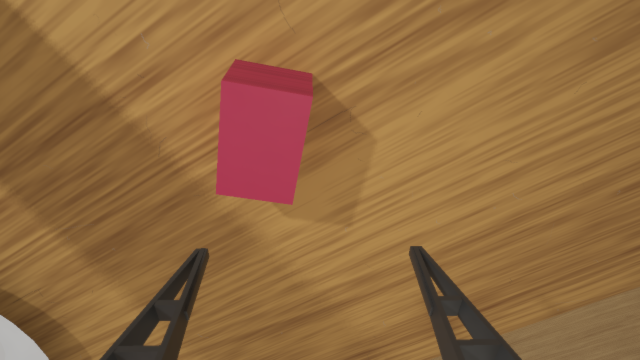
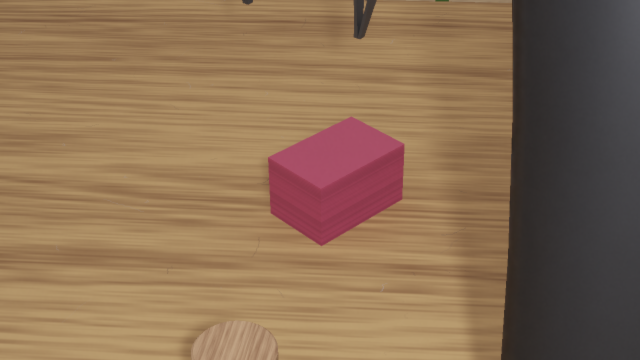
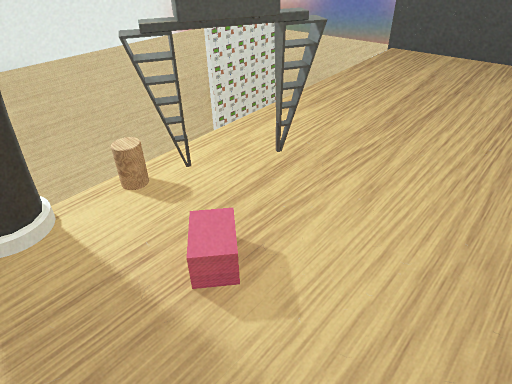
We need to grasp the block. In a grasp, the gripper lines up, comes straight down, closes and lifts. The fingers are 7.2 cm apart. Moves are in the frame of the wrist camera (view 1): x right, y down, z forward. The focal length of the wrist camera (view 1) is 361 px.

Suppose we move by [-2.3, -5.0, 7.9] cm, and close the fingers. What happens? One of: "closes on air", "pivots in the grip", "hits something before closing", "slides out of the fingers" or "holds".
holds
